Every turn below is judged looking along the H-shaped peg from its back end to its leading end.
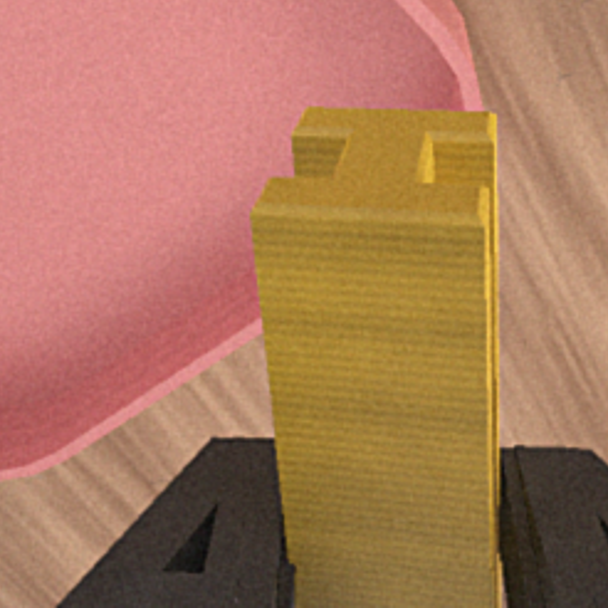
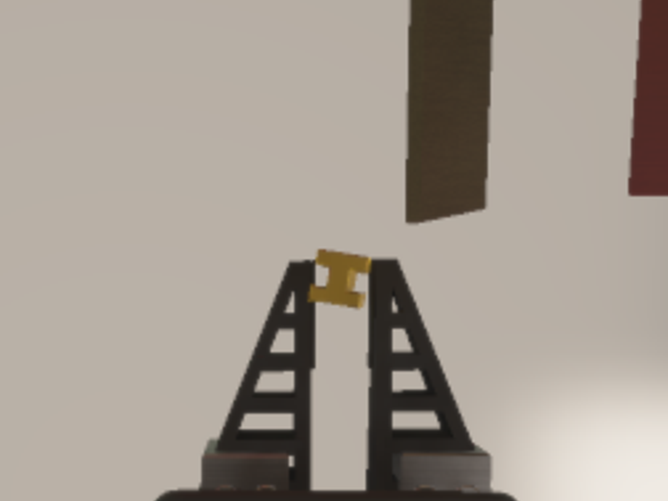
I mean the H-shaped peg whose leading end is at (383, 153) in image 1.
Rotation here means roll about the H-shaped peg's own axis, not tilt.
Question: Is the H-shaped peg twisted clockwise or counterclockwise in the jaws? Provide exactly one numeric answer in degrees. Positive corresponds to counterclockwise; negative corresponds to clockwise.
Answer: 10
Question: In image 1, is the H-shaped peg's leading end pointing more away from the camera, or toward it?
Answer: Toward
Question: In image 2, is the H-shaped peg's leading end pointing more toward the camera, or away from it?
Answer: Toward
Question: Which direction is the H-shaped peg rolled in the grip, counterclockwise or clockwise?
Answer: Counterclockwise
